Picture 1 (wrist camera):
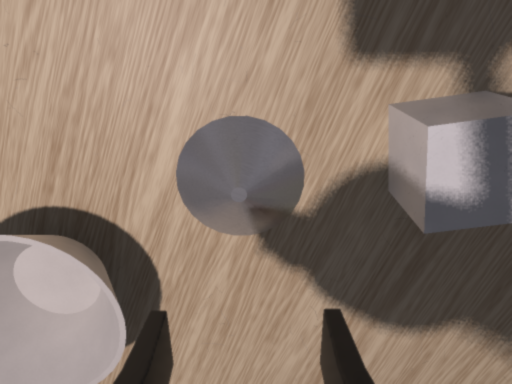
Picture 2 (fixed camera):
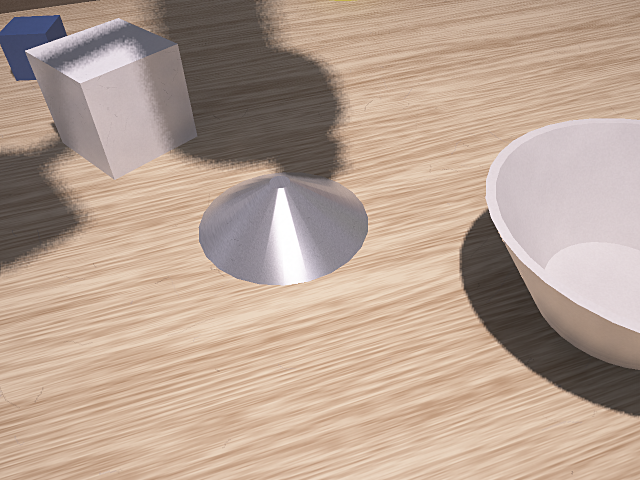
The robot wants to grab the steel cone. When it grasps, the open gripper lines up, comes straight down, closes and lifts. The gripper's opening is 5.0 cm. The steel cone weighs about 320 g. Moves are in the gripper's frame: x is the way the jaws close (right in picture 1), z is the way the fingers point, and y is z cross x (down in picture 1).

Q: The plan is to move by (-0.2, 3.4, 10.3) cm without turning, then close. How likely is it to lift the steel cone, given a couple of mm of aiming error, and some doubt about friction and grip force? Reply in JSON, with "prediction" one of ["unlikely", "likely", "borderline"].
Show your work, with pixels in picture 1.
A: Open fingertips: (206, 256) and (288, 255)
Their height above the table: 1.6 cm
Way in: clear.
Between the pads: nothing. They close 1.2 cm short of it.
Answer: {"prediction": "unlikely"}
